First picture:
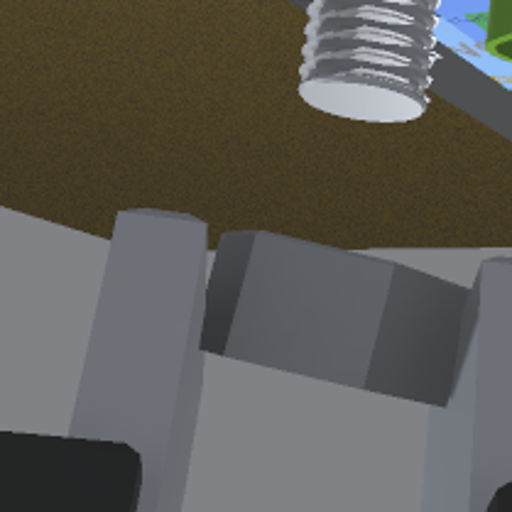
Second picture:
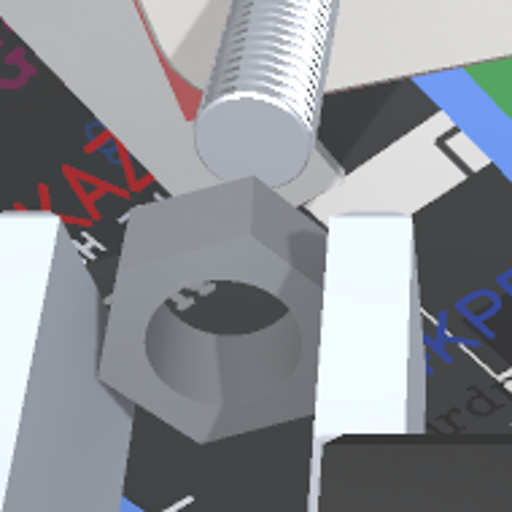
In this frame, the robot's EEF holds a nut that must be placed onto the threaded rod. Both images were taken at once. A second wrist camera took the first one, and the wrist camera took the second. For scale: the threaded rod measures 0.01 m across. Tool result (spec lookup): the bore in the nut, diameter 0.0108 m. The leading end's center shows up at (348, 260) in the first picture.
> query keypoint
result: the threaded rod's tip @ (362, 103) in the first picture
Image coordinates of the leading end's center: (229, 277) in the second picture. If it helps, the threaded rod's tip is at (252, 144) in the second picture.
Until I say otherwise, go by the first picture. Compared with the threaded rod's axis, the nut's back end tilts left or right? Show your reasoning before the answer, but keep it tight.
Leading end at (348, 260)
10 mm back along its center line: (312, 398)
If it were straight, that would be at (330, 401)
The difference has a component of 18.3 px left
At about 14.63 px/mm, that's 18.3 / 14.63 = 1.3 mm
Its back end leans asin(1.3 / 10) = 7° that way, so its leading end points right
Answer: Left

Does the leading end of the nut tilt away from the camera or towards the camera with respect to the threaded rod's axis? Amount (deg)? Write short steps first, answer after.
If it were straight, the nut would be seen about 80° from end-on
It's seen about 86° from end-on
Its back end leans 86 - 80 = 6° away from the camera, so its leading end points towards the camera
Answer: 6° towards

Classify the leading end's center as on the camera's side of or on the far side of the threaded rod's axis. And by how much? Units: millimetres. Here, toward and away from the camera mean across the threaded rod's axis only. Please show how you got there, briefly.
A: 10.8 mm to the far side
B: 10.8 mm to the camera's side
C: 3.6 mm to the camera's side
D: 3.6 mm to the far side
The first picture: leading end at (348, 260), threaded rod at (362, 103)
The second picture: leading end at (229, 277), threaded rod at (252, 144)
Let g be the gap along the axis, d the offset away from the first picture's camera, and s the offset to the right in the first picture
s ≈ 0.5 mm
In the first picture it looks 11.1 mm out along the axis: 0.96 g + 0.29 d = 11.1
In the second picture it looks 10.2 mm out along the axis: 0.58 g - 0.77 d + 0.27 s = 10.2
Solving: g = 12.6 mm, d = -3.6 mm
Answer: C
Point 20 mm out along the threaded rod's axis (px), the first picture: (328, 367)
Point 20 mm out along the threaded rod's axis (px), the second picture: (212, 307)
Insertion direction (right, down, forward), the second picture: [0.00, -0.62, 0.78]
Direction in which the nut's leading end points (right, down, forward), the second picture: [-0.12, -0.53, 0.84]
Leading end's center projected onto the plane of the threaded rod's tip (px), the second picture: (252, 179)
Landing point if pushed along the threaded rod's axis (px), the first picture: (370, 90)

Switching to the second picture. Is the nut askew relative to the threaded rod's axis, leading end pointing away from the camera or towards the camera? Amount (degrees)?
8° away

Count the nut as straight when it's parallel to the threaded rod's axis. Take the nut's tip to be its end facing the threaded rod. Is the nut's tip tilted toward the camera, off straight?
No.
